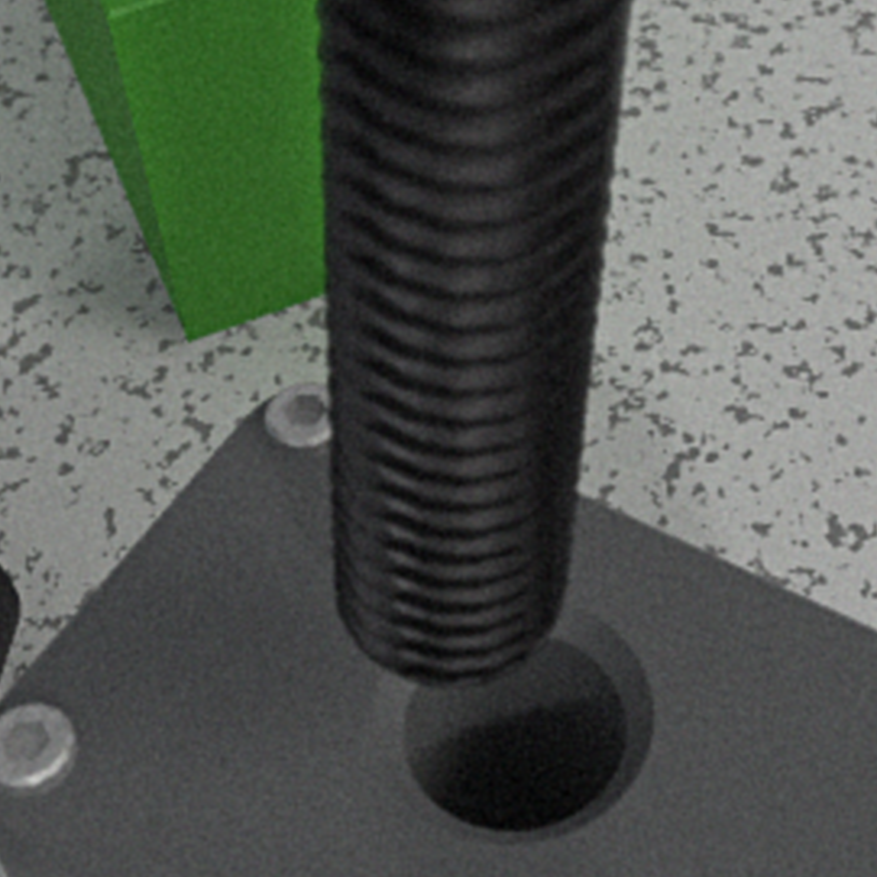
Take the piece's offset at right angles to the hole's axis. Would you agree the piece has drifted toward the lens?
No

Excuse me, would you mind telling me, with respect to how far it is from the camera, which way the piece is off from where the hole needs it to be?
Too far from the camera

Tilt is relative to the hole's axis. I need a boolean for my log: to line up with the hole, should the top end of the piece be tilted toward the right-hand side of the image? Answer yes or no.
no

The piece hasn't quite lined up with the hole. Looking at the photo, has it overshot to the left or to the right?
It has overshot to the left.

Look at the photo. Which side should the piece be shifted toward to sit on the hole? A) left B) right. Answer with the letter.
B

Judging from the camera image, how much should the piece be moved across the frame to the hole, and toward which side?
3.3 mm toward the right

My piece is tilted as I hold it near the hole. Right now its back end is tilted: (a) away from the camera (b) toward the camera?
b
